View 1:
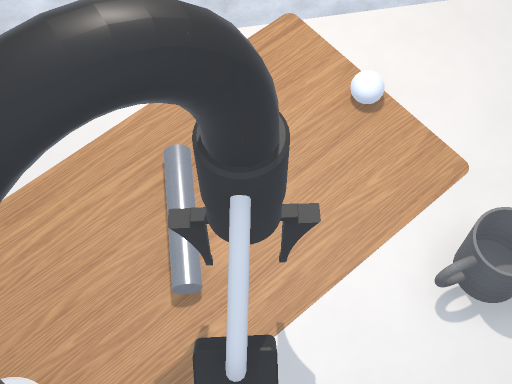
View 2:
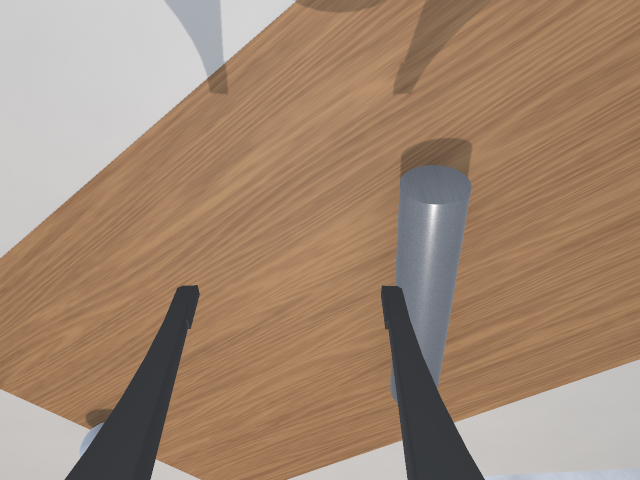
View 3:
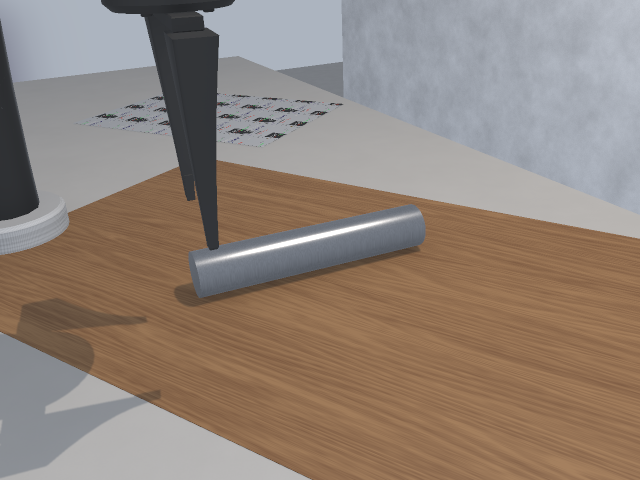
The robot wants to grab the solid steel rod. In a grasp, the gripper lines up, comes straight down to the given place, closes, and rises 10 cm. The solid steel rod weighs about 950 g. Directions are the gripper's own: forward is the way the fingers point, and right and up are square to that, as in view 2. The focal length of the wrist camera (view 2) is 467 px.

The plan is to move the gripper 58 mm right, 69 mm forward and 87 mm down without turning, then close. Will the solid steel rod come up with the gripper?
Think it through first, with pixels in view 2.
Open fingertips: (348, 307) and (456, 307)
Their height above the table: 9 mm
Way in: clear.
The fingers overlap it by 21 mm from their tips.
Width at the pads: 30 mm
Once gripped, the pads press on it head-on.
Weight: about 950 g
Center of mass: (422, 307), 7 mm horizontally from the middle of where it's gripped
The pads can hold that.
Answer: Yes

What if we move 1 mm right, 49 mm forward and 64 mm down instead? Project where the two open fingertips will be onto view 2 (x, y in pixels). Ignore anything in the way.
(240, 305) and (362, 305)

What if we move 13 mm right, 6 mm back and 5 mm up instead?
(233, 292) and (424, 292)

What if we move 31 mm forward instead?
(214, 231) and (373, 231)

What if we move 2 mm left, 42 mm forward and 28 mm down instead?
(222, 264) and (361, 264)
